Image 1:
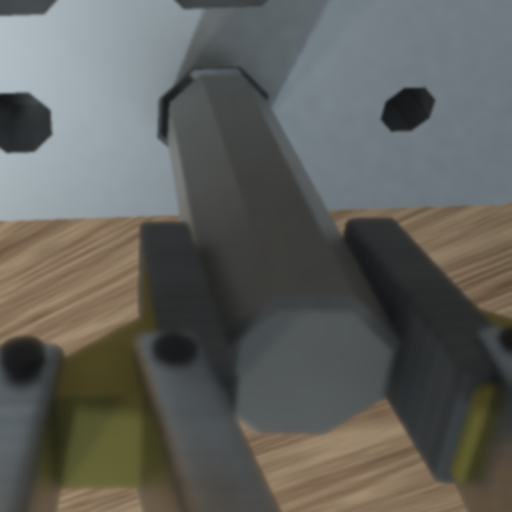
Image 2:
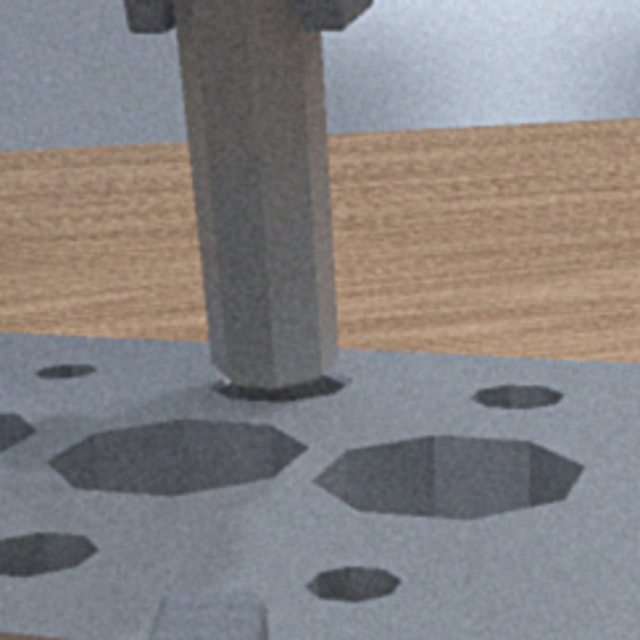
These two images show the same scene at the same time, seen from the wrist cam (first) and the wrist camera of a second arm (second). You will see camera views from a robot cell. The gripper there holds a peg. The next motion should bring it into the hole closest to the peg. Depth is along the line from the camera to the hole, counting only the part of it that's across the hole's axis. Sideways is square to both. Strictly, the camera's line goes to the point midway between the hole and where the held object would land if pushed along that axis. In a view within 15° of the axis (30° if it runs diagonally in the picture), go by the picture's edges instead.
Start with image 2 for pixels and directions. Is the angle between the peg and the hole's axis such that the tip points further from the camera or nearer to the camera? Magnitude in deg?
further, 9.9°
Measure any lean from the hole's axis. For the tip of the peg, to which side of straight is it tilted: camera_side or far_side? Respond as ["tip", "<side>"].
["tip", "far_side"]
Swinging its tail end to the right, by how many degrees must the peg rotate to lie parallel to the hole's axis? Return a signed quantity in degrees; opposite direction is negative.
0.9
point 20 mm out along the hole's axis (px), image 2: (274, 272)
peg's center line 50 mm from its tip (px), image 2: (252, 77)
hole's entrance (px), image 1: (211, 116)
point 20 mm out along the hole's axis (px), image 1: (227, 167)
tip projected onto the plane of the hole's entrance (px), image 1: (214, 112)
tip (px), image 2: (275, 366)
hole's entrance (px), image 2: (281, 383)
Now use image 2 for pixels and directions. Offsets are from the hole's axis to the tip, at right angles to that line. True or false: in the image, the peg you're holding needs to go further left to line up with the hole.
False
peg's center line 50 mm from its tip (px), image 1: (255, 234)
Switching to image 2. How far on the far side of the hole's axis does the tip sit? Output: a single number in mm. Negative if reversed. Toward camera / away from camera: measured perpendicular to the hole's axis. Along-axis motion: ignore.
-0.9
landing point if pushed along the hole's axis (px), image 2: (277, 385)
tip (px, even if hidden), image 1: (216, 120)
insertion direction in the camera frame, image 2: [0.02, 0.91, 0.41]
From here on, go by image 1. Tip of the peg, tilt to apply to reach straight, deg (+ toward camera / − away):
9.9°
